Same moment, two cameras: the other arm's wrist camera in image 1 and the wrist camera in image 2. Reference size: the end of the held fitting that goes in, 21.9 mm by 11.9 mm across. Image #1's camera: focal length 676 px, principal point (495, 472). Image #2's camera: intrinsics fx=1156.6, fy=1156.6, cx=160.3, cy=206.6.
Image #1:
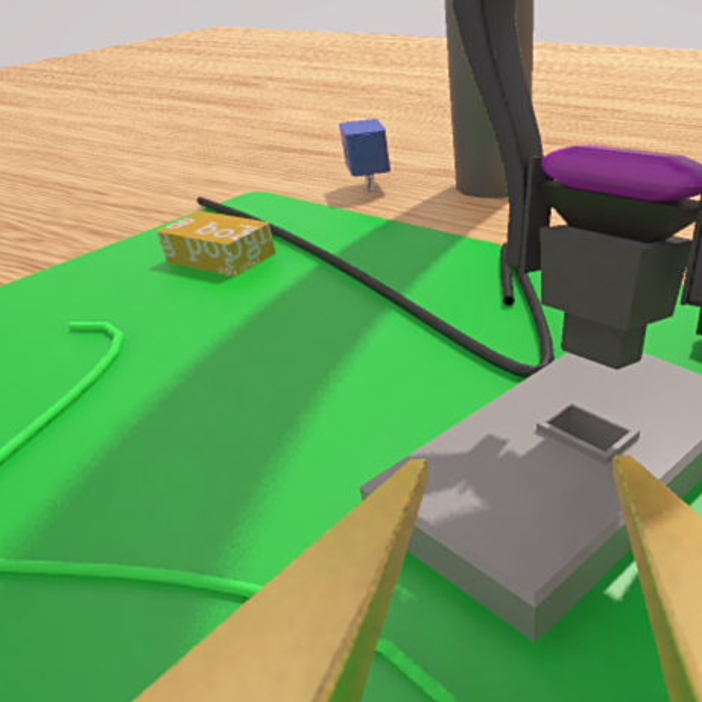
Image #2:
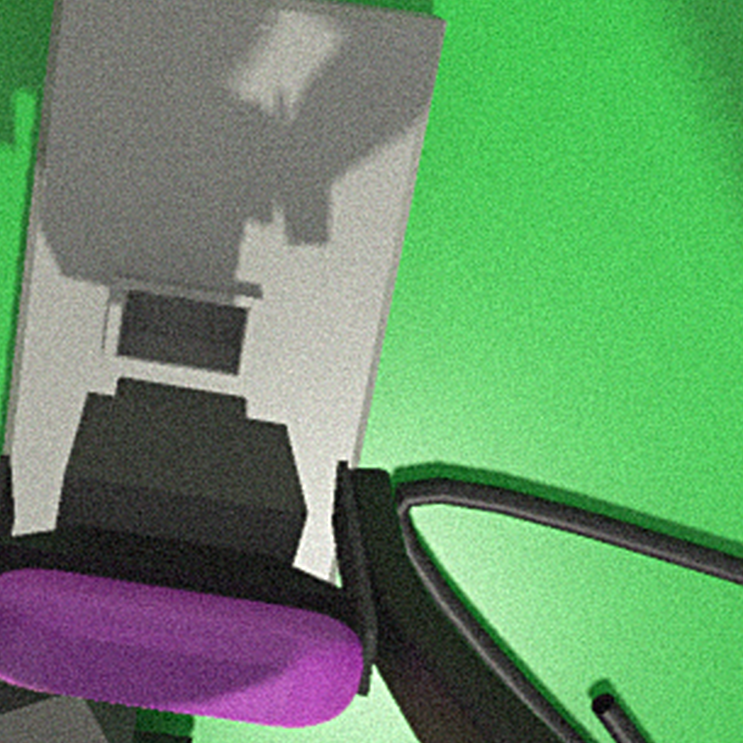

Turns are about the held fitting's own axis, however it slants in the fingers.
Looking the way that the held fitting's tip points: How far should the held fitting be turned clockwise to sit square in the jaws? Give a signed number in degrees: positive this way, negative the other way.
-10
